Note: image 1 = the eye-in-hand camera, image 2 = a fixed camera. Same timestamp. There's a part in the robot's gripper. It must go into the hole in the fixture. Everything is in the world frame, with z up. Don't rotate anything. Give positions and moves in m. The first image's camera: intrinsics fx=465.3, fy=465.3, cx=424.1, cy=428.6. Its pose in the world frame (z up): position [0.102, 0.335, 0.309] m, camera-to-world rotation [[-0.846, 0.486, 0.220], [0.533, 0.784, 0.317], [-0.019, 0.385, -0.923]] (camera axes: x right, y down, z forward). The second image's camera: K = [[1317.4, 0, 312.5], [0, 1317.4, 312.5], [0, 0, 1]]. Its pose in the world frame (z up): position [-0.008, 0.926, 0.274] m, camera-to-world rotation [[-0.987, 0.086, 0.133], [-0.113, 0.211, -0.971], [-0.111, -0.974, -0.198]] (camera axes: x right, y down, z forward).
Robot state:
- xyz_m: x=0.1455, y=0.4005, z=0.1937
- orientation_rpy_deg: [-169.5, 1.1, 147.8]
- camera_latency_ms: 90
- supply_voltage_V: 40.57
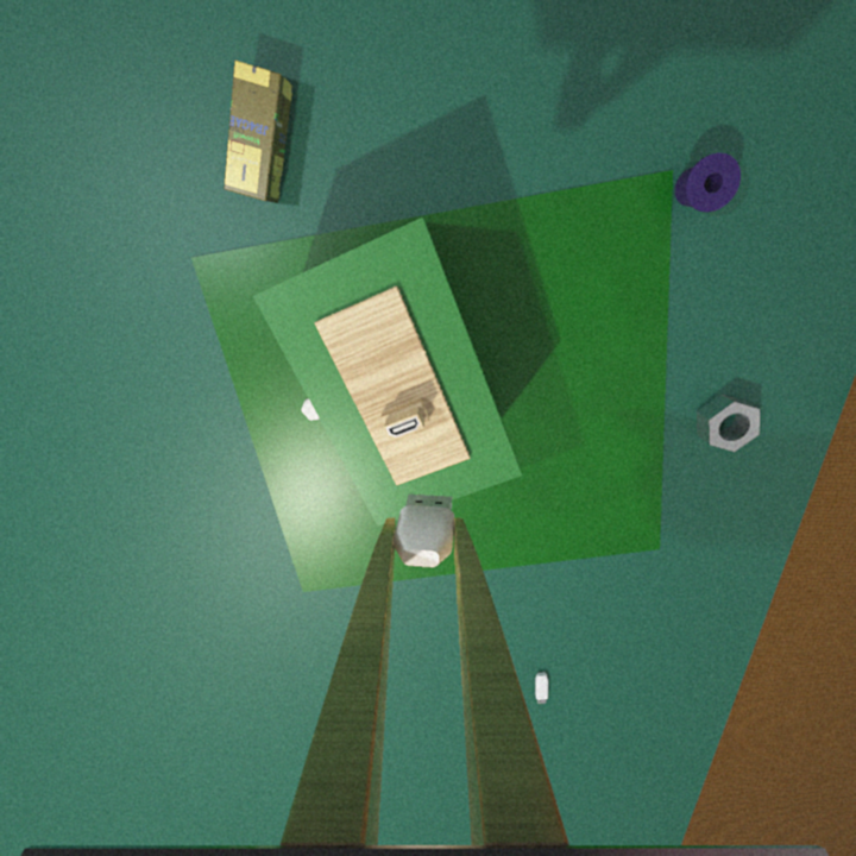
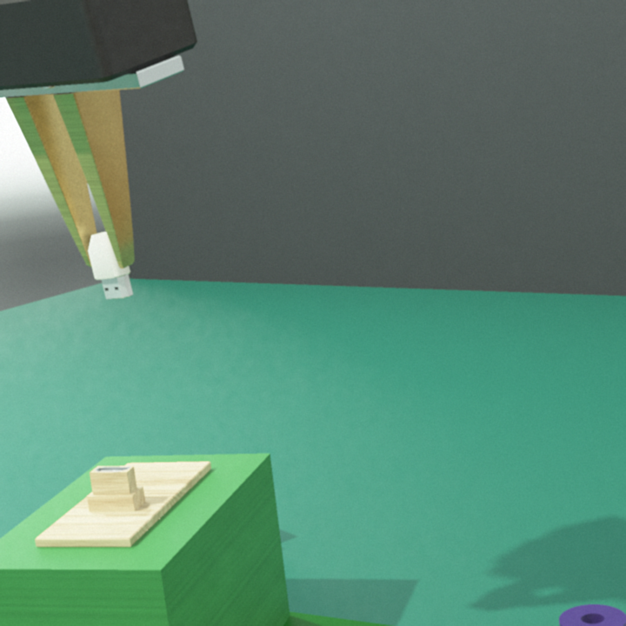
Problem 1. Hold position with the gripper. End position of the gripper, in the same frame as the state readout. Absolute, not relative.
x=0.1455, y=0.4005, z=0.1937
